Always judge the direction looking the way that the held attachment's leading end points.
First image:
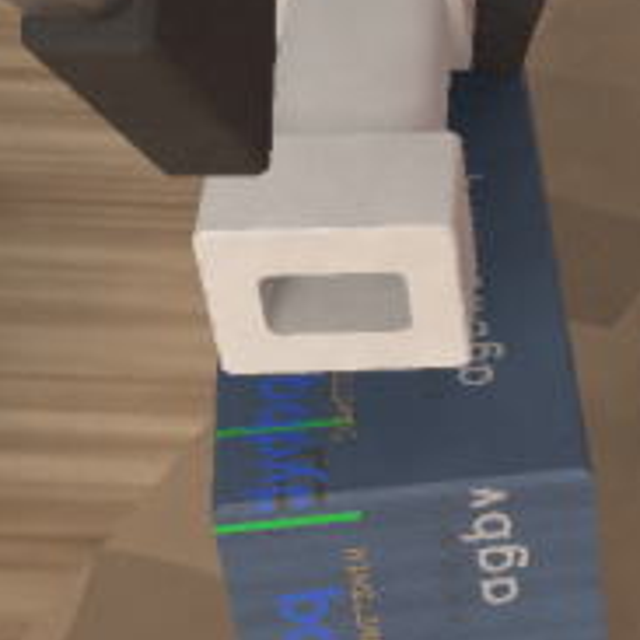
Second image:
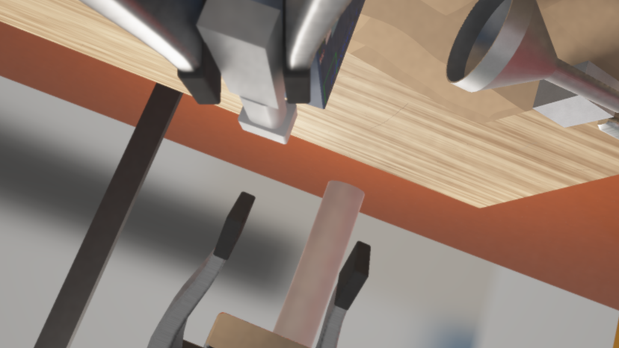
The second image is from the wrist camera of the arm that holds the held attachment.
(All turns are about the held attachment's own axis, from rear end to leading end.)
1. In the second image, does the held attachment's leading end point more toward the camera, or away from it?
Away

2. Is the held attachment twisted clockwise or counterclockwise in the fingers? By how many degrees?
Clockwise, 20°

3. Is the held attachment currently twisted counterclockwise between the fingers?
No
